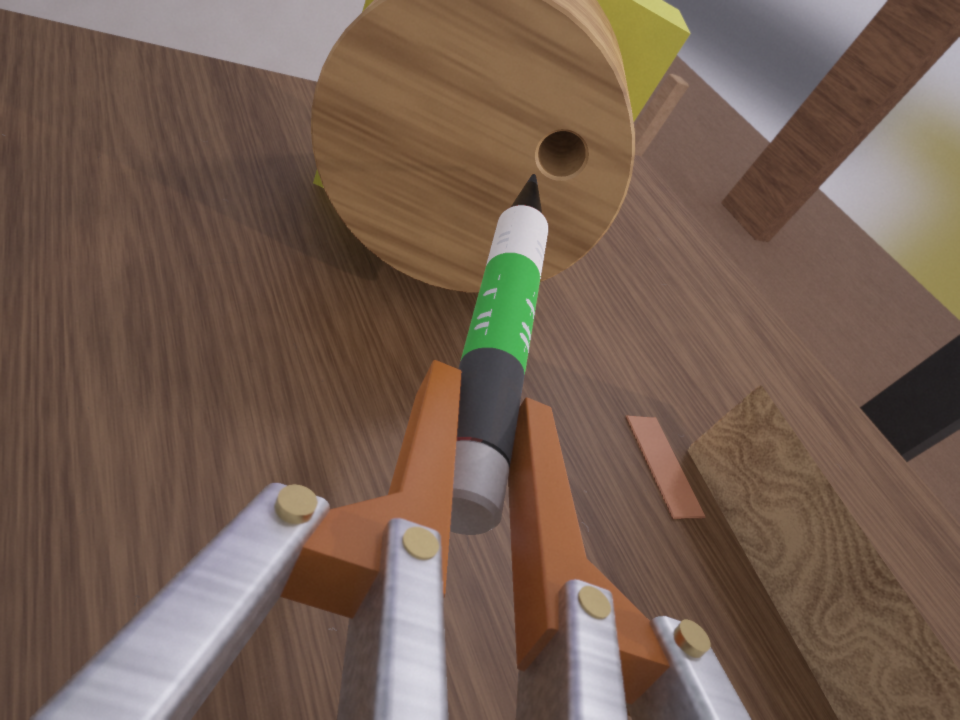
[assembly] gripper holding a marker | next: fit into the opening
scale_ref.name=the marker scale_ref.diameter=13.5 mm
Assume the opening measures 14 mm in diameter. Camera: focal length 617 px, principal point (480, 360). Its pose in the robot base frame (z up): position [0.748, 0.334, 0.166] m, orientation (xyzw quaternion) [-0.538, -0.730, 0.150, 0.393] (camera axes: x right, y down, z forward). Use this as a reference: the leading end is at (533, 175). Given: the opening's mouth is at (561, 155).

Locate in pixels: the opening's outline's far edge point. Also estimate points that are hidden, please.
(559, 177)
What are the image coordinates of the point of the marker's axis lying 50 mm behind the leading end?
(511, 278)
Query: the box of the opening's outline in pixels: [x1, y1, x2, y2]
[538, 132, 585, 177]
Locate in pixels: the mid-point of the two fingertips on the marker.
(484, 401)
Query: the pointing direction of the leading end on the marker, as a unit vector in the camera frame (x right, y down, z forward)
[0.17, -0.70, 0.70]
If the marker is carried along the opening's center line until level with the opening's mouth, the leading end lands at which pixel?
(534, 171)
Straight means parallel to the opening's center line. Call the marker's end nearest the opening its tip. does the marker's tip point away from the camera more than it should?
no
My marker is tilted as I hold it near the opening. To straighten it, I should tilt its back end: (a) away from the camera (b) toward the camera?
b
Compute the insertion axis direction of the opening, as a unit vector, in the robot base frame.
[-1.00, 0.00, 0.00]
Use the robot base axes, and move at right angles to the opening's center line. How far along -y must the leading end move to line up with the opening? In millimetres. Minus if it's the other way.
-5
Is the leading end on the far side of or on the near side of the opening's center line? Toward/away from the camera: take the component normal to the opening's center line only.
far side
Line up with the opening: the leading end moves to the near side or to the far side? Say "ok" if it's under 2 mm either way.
near side
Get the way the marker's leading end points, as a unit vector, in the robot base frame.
[-1.00, 0.03, 0.07]
